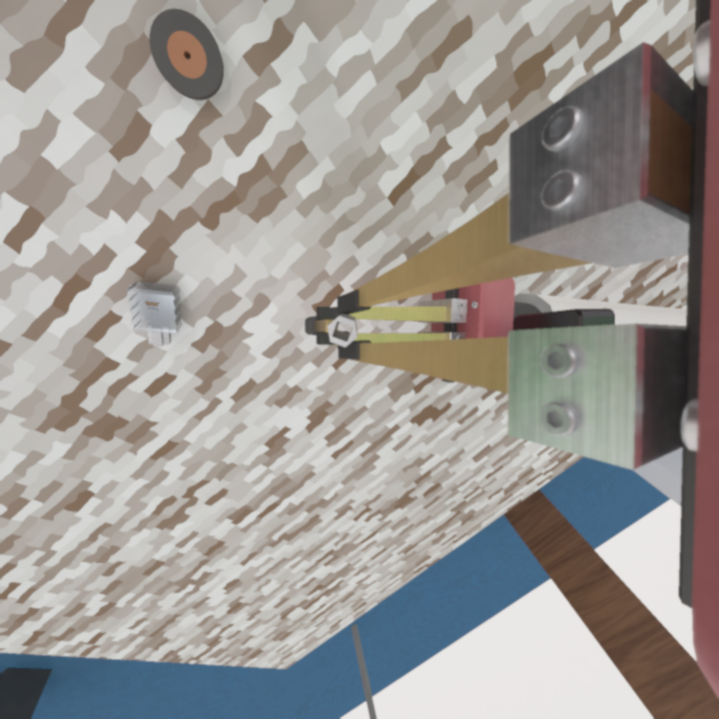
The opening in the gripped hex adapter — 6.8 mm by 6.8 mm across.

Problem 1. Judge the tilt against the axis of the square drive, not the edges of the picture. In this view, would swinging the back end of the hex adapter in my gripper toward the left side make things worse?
Yes

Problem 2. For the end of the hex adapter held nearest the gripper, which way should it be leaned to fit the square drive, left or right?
right

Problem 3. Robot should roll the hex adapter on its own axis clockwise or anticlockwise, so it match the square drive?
anticlockwise

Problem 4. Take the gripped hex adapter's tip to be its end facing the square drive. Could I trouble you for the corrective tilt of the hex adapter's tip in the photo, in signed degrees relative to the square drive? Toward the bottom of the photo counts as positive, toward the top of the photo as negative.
+5°

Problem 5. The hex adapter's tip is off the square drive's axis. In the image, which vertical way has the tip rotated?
Up

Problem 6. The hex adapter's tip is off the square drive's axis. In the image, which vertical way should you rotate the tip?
Down

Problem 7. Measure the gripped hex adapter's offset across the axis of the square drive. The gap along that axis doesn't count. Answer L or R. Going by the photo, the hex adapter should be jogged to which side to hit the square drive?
L
